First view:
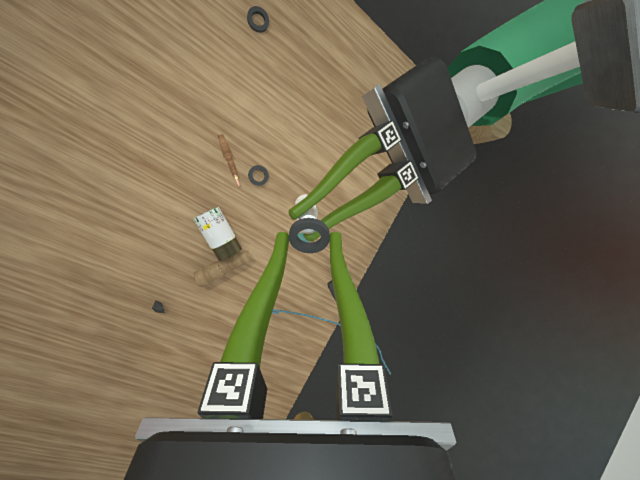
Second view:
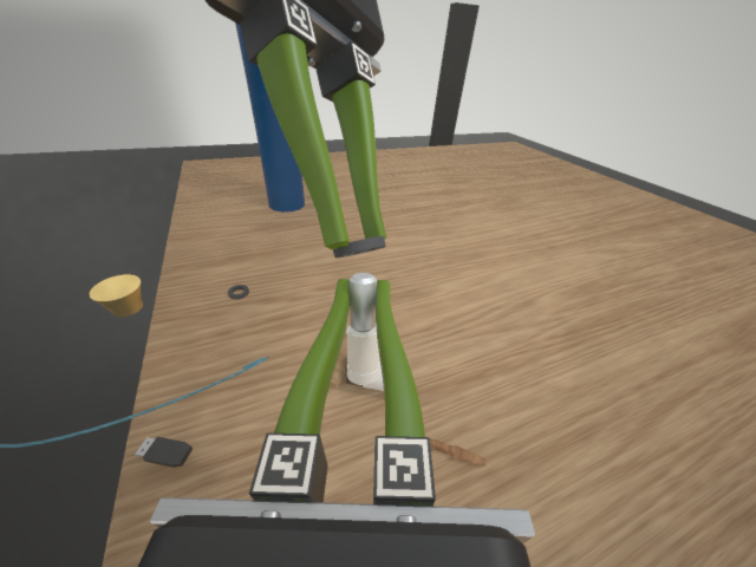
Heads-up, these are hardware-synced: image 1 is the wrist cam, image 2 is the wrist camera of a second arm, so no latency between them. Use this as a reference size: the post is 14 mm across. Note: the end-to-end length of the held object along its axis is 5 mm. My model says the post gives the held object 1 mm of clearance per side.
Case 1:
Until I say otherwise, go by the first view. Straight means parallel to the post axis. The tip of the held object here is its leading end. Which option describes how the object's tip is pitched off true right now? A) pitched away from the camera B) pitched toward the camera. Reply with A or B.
B

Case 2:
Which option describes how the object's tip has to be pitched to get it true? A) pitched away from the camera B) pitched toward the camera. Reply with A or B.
A

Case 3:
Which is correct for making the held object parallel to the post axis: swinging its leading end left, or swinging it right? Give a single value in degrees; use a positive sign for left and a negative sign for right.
8

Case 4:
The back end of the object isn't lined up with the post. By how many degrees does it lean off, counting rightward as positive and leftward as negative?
-8°
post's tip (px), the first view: [308, 225]
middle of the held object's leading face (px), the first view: [309, 233]
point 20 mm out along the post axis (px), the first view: [310, 235]
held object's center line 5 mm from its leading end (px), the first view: [309, 238]
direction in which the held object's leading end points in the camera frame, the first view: [0.02, -0.66, 0.75]
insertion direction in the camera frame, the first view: [-0.09, -0.36, 0.93]
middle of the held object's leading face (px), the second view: [360, 252]
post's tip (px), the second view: [363, 275]
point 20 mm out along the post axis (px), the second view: [362, 237]
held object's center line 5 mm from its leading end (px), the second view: [358, 242]
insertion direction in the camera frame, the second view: [-0.01, 0.95, 0.32]
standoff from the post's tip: 12 mm
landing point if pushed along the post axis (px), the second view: [360, 275]
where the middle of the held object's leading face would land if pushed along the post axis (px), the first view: [308, 227]

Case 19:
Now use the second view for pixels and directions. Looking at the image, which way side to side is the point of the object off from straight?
Right

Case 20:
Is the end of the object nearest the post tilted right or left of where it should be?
right
